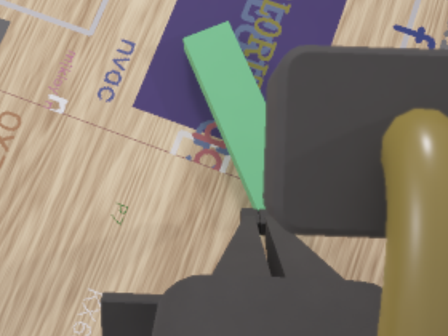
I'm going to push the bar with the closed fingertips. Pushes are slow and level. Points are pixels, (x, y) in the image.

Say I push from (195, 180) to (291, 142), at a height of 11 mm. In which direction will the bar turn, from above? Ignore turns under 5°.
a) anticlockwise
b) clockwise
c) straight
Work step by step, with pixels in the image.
In the image, it goes mostly right.
The center of mass is at (244, 123).
The push's line passes below the center of mass.
Pushing right, below the center of mass, turns it counterclockwise.
Answer: a
